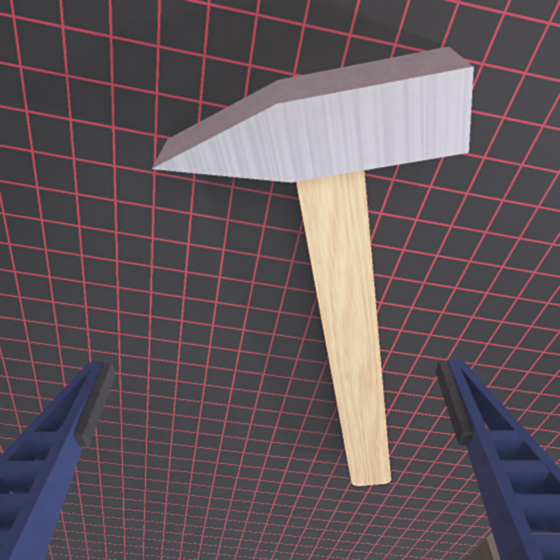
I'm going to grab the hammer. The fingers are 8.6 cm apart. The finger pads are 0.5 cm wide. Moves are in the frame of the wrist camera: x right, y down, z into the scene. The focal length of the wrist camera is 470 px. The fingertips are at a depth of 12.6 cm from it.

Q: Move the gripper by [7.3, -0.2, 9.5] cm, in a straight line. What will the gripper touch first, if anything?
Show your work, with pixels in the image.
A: Path of the gripper's tip: [273, 366] to [432, 324]
Height above the table: 8.5 cm to 0.7 cm
After 10.5 cm, a finger hits the hammer at [324, 328].
Answer: The hammer

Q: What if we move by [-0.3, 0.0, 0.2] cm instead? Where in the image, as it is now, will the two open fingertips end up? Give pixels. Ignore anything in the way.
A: [107, 366] and [423, 364]

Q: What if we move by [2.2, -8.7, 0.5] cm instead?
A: [198, 53] and [508, 45]

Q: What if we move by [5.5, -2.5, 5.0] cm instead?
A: [308, 275] and [540, 273]

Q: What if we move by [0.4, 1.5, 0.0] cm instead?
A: [129, 422] and [451, 421]
